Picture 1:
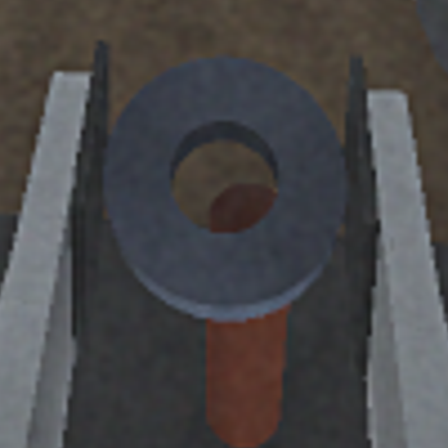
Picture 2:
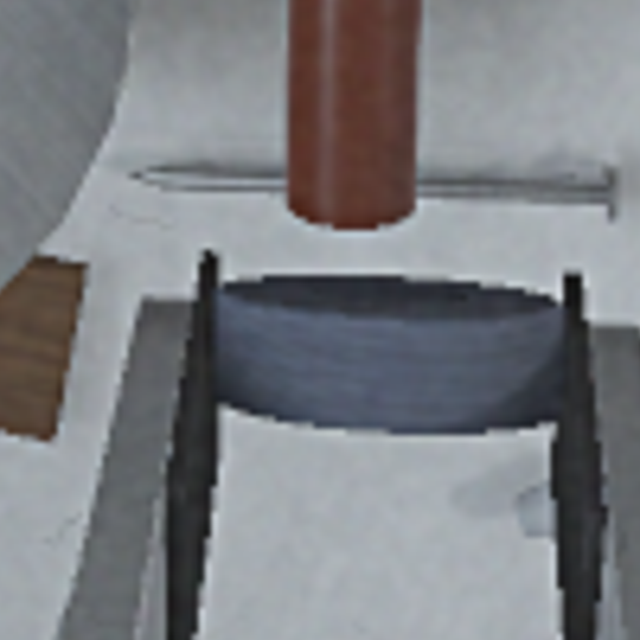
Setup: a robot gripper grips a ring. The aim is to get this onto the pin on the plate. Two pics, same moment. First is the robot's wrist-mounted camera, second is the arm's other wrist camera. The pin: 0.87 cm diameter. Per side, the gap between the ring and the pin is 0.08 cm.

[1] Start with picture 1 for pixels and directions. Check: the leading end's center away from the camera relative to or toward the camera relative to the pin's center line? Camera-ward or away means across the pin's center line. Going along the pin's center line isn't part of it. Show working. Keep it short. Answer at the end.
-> Picture 1: leading end at (224, 194), pin at (250, 221)
Picture 2: leading end at (388, 293), pin at (349, 203)
Let g be the gap along the axis, d the offset away from picture 1's camera, and s the offset to the right in picture 1
s ≈ -2.7 mm
In picture 1 it looks 2.3 mm out along the axis: 0.52 g + 0.85 d + 0.01 s = 2.3
In picture 2 it looks 5.7 mm out along the axis: 0.92 g - 0.39 d - 0.01 s = 5.7
Solving: g = 5.8 mm, d = -0.8 mm
So: toward
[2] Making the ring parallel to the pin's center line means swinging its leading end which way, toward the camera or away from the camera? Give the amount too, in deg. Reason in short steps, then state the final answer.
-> If it were straight, the ring would be seen about 32° from end-on
It's seen about 14° from end-on
Its tail end leans 32 - 14 = 18° toward the camera, so its leading end points away from the camera
So: toward, 18°
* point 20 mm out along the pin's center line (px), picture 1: (256, 100)
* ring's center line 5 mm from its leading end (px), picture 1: (224, 181)
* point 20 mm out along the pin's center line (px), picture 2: (343, 483)
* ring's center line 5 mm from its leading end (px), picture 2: (387, 372)
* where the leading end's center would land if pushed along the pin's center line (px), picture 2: (390, 210)
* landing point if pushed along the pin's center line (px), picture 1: (223, 227)
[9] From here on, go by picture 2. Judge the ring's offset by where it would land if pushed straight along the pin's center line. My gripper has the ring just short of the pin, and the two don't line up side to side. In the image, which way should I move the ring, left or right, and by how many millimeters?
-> Left, 2.7 mm
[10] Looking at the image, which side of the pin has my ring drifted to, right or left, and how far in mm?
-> Right, 2.7 mm
